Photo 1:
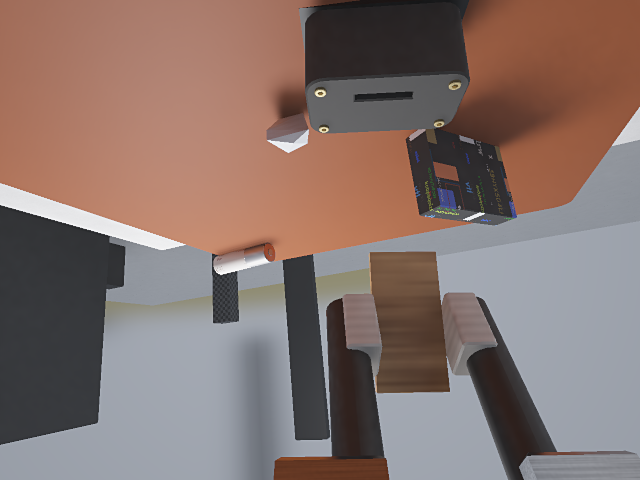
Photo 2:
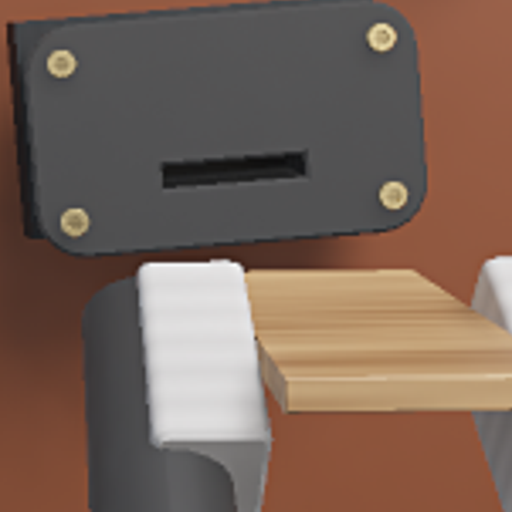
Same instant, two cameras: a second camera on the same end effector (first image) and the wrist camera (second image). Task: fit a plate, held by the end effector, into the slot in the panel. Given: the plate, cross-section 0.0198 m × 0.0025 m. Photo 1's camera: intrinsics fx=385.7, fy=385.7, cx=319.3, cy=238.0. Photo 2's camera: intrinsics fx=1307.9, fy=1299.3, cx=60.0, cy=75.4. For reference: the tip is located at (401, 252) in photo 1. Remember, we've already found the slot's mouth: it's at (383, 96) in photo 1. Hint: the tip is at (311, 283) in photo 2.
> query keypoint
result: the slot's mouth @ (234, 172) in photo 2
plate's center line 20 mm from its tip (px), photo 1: (407, 320)
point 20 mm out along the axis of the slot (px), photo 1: (387, 146)
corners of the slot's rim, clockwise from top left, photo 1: (355, 95), (413, 92), (412, 98), (354, 101)
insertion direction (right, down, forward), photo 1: [-0.01, -0.96, 0.28]
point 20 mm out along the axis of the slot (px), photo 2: (257, 188)
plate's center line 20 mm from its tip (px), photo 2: (360, 329)
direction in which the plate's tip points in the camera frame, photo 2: [-0.01, -0.04, 1.00]
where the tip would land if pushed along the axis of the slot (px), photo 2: (227, 204)
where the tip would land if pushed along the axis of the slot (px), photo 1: (389, 88)
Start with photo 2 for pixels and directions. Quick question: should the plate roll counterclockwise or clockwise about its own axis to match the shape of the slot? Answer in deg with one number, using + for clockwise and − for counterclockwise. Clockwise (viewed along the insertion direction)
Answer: -4
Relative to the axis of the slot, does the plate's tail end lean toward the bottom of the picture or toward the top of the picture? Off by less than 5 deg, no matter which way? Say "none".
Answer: none
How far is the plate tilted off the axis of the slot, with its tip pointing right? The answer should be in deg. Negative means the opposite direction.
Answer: 0
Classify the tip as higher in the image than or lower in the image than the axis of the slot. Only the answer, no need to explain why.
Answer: lower
